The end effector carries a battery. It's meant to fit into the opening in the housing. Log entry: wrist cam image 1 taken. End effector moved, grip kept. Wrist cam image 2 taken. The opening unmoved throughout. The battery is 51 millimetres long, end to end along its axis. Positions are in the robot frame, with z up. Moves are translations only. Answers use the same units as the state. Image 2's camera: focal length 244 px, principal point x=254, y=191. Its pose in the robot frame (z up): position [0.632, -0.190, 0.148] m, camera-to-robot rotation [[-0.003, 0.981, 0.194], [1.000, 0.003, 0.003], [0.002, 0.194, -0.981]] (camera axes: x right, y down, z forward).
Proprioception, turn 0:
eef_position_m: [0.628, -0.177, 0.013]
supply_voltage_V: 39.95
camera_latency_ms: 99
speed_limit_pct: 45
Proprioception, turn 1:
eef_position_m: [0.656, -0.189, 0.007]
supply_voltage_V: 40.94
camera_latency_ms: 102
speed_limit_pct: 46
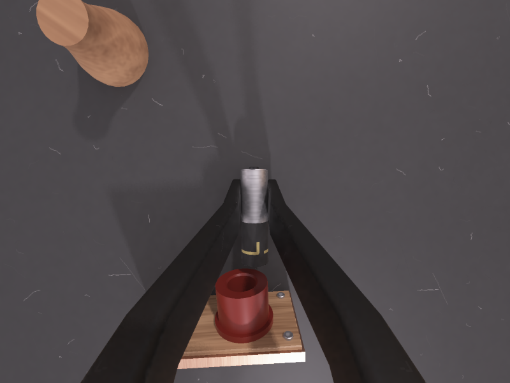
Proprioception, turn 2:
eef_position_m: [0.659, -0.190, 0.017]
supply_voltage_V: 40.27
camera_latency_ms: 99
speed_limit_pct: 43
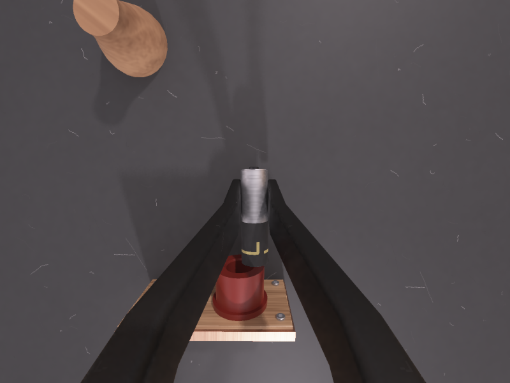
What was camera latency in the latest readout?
99 ms
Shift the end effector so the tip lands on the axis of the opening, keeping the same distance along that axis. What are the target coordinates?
[0.659, -0.198, 0.016]
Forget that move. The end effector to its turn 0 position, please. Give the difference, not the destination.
[-0.031, 0.013, -0.004]
